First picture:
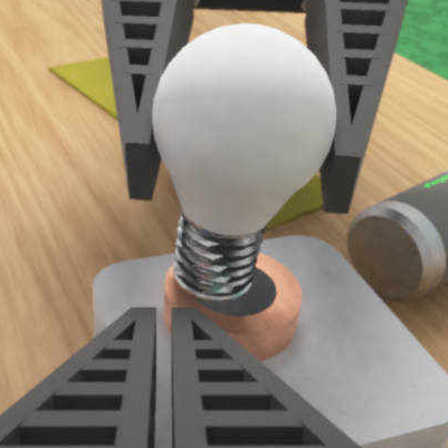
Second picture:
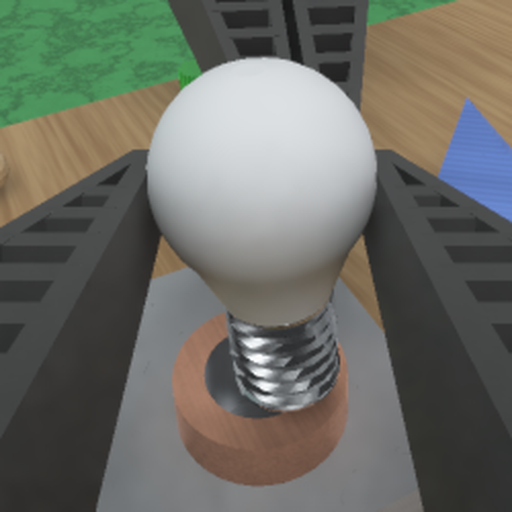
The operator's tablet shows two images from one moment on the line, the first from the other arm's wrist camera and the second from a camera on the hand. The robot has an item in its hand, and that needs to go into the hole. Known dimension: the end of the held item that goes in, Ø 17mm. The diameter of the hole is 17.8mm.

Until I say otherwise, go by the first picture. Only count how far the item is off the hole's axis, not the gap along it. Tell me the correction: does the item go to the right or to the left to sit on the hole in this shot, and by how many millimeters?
To the right, 5 millimeters
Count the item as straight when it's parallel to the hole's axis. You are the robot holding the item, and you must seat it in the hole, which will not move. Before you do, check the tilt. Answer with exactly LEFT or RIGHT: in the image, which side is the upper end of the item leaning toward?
RIGHT
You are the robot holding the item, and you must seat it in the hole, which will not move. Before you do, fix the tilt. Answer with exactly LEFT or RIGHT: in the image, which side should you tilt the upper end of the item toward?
LEFT
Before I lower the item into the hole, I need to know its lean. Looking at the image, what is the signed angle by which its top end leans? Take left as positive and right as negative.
-4°
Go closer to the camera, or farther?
Closer.
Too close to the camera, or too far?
Too far.
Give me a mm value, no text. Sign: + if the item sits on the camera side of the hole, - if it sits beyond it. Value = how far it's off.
-1
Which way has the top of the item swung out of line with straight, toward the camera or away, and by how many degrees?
Toward the camera, 2°
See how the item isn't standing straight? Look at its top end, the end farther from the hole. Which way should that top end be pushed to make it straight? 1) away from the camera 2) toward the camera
1
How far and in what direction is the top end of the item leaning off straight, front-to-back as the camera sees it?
2° toward the camera
